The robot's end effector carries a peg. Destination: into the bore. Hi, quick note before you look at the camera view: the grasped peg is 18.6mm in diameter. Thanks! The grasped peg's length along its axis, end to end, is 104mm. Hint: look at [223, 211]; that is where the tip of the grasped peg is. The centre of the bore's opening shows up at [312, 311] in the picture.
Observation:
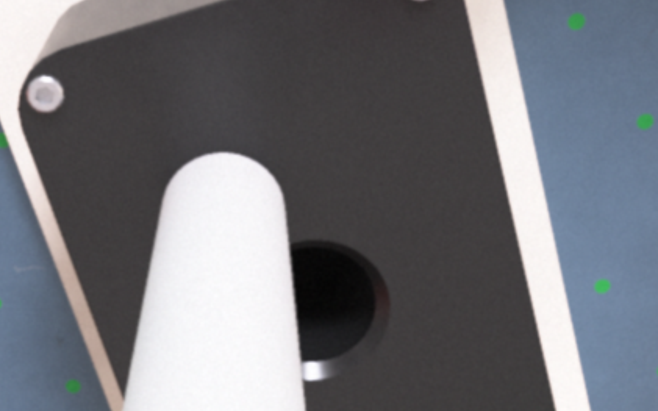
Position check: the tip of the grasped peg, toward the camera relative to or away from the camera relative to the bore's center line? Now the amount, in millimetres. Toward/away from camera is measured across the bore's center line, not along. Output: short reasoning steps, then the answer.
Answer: Leading end at [223, 211], bore at [312, 311]
Gap along the axis ≈ 0.5 mm
Pushed straight in, it lands at [223, 210]
Its miss has a component of 111.1 px toward the camera
Scale that way ≈ 5.9 px/mm
Offset = 111.1 / 5.9 = 18.8 mm
Answer: 18.8 mm toward
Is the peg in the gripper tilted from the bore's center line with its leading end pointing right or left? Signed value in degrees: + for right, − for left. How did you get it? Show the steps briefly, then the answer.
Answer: Leading end at [223, 211]
50 mm back along its center line: [216, 362]
If it were straight, that would be at [230, 372]
The difference has a component of 12.2 px left
At about 8.88 px/mm, that's 12.2 / 8.88 = 1.4 mm
Its back end leans asin(1.4 / 50) = 2° that way, so its leading end points right
Answer: 2
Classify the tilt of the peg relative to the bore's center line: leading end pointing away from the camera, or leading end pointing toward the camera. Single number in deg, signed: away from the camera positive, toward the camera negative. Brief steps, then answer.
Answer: Leading end at [223, 211]
50 mm back along its center line: [216, 362]
If it were straight, that would be at [230, 372]
The difference has a component of 11.5 px toward the camera
At about 7.88 px/mm, that's 11.5 / 7.88 = 1.5 mm
Its back end leans asin(1.5 / 50) = 2° that way, so its leading end points away from the camera
Answer: 2
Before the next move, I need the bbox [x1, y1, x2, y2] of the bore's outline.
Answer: [248, 252, 377, 368]
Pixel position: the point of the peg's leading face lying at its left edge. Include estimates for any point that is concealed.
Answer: [162, 219]
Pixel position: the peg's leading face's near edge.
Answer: [215, 153]
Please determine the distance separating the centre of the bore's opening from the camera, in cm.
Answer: 18.7 cm
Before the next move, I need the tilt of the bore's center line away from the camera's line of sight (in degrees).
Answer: 27
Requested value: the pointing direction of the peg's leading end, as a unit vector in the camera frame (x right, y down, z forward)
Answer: [0.03, -0.34, 0.94]
